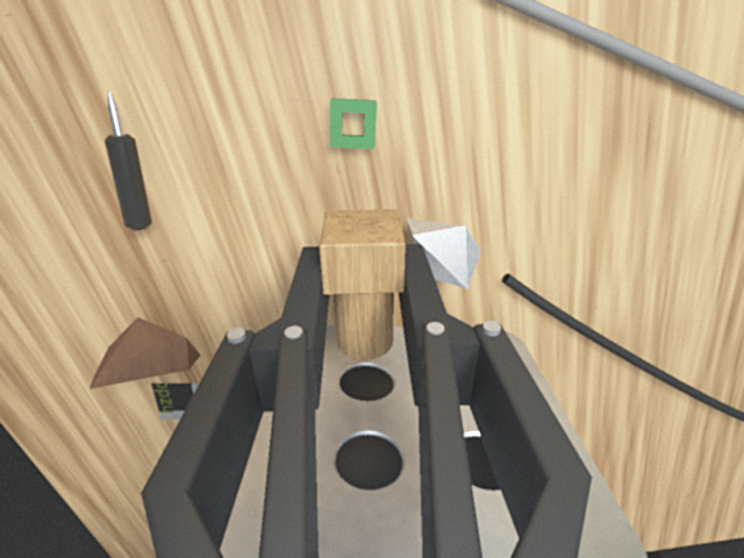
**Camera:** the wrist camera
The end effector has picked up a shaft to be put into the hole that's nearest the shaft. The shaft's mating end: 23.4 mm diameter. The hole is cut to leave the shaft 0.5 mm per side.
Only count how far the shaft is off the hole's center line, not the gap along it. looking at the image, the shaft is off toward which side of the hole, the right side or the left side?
the left side

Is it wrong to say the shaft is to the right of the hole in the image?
Yes

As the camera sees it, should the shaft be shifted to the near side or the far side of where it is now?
the far side

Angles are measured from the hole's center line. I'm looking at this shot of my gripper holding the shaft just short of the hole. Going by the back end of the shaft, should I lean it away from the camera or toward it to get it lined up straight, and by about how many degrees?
Away from the camera, 6°

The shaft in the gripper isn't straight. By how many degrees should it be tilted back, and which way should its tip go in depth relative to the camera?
6°, tip toward the camera

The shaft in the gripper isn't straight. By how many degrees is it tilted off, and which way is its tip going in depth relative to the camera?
6°, tip away from the camera

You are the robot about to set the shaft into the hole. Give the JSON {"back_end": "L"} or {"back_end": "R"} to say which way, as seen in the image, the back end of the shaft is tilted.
{"back_end": "L"}

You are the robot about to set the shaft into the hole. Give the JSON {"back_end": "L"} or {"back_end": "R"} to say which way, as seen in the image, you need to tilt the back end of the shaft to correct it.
{"back_end": "R"}

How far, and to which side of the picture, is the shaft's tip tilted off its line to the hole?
3° to the right
